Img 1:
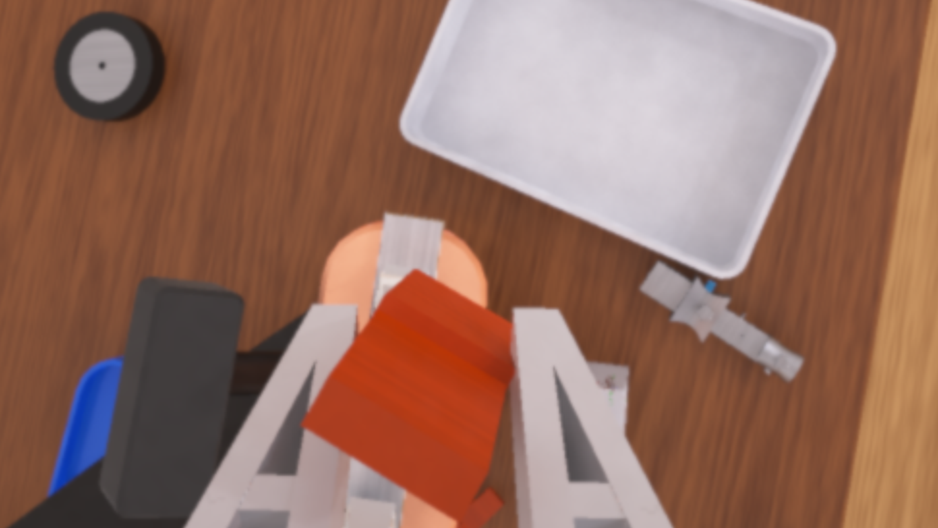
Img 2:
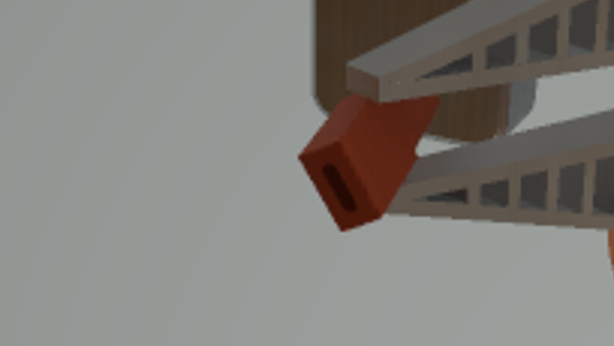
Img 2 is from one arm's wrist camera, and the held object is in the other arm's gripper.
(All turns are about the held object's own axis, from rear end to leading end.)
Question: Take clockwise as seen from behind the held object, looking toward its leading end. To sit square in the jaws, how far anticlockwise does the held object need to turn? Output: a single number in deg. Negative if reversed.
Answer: +28
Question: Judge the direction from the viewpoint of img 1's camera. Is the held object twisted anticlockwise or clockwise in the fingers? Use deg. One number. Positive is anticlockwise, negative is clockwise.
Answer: -28
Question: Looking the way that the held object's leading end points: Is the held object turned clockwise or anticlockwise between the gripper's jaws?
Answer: Clockwise
